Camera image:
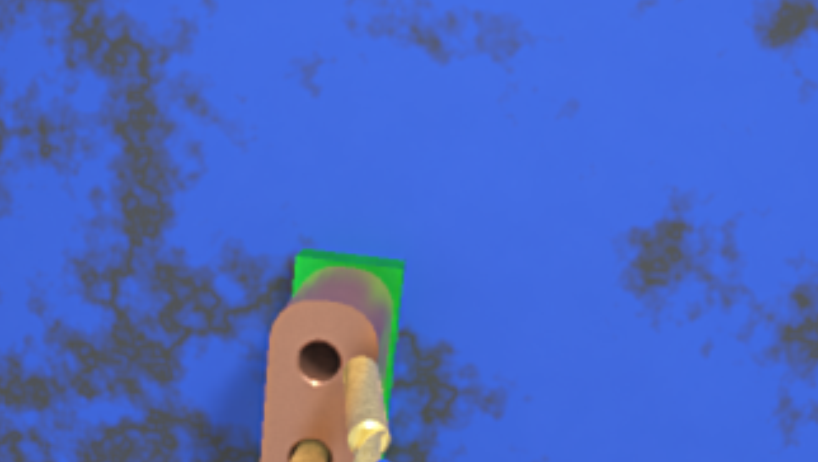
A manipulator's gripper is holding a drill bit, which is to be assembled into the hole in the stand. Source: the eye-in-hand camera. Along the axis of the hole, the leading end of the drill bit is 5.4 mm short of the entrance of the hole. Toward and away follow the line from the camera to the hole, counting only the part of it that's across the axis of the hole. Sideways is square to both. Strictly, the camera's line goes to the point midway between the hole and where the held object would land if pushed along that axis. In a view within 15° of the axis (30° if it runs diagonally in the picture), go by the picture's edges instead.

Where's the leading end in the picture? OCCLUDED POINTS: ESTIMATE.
(360, 372)

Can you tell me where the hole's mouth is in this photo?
(318, 362)

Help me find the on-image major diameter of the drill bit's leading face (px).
29 px

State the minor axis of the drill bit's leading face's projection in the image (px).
26 px

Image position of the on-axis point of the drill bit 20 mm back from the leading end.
(365, 410)

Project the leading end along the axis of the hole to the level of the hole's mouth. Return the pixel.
(363, 364)

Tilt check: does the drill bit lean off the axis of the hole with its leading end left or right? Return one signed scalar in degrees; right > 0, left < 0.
-10

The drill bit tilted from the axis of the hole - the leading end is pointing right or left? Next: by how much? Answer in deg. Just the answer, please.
left, 10 degrees
